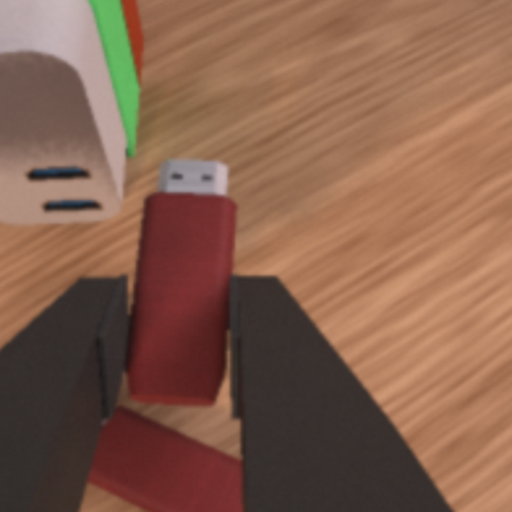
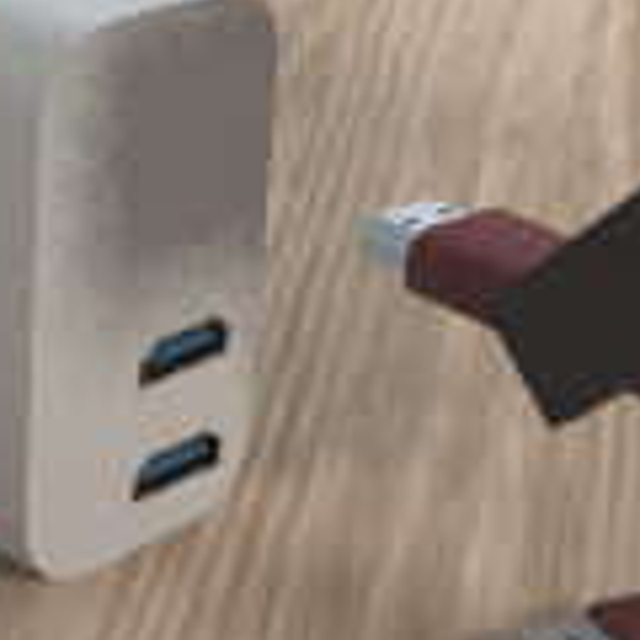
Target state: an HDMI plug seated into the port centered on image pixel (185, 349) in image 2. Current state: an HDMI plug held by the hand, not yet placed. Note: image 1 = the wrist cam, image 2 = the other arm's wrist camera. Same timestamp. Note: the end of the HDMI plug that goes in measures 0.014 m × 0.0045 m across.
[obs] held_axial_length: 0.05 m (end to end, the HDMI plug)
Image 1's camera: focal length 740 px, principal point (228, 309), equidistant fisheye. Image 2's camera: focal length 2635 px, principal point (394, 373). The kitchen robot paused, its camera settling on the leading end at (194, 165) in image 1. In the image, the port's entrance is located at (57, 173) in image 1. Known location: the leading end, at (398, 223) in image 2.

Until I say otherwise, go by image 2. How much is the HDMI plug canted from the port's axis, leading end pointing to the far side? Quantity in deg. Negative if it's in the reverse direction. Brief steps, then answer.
Leading end at (398, 223)
10 mm back along its center line: (460, 251)
If it were straight, that would be at (464, 249)
The difference has a component of 2.5 px to the near side
At about 4.46 px/mm, that's 2.5 / 4.46 = 0.6 mm
Its back end leans asin(0.6 / 10) = 3° that way, so its leading end points to the far side
Answer: +3
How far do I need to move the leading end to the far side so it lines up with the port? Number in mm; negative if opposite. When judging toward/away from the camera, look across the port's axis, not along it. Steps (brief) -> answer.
Image 2: leading end at (398, 223), port at (185, 349)
Image 1: leading end at (194, 165), port at (57, 173)
Let g be the gap along the axis, d the offset away from image 2's camera, and s the offset downward in image 2
s ≈ -23.3 mm
In image 2 it looks 16.9 mm out along the axis: 0.81 g + 0.59 d + 0.03 s = 16.9
In image 1 it looks 28.0 mm across the axis (right is positive): 0.97 d - 0.22 s = 28.0
Solving: g = 4.6 mm, d = 23.6 mm
Answer: -23.6
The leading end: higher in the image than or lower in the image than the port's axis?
higher
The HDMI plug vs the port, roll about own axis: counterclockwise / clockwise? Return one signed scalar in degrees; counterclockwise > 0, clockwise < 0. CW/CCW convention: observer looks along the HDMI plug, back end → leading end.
-2
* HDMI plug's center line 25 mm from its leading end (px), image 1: (183, 274)
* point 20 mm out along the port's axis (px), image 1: (48, 252)
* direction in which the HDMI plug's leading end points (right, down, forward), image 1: [0.06, -0.93, 0.36]
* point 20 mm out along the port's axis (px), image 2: (319, 410)
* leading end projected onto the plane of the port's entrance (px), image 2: (368, 211)
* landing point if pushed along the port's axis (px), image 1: (194, 147)
